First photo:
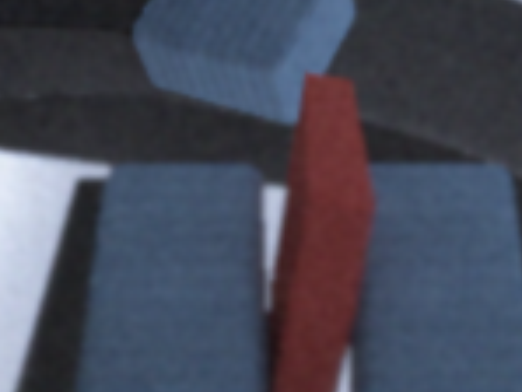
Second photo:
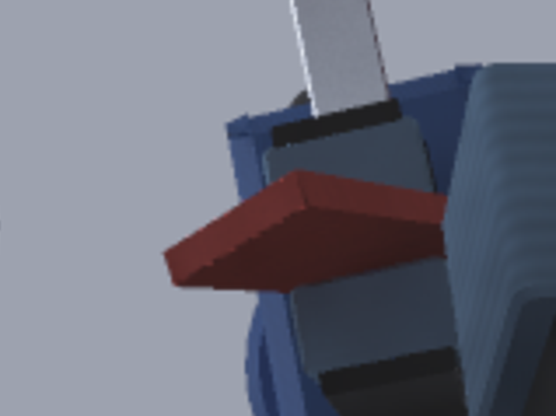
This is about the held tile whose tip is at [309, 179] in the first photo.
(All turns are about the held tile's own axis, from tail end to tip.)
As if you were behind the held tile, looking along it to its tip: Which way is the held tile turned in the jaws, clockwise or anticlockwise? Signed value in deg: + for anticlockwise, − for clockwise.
-9.6

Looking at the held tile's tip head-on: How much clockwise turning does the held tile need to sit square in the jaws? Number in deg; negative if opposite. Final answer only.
9.6

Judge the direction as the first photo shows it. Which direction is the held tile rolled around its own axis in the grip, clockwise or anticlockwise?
Clockwise
